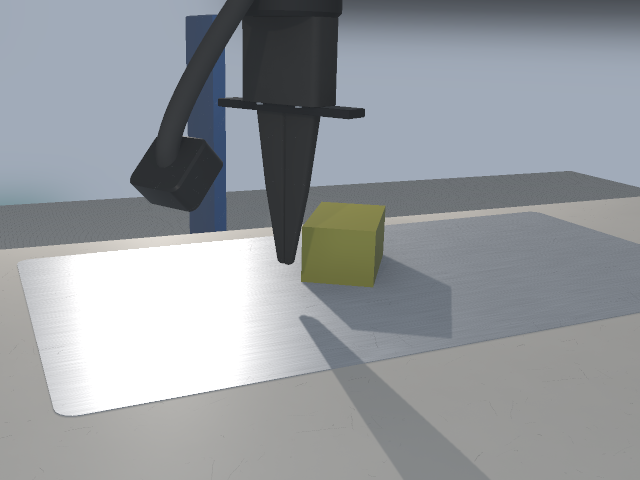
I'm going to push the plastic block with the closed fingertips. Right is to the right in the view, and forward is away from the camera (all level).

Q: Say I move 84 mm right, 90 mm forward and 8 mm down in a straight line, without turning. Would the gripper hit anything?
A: Yes
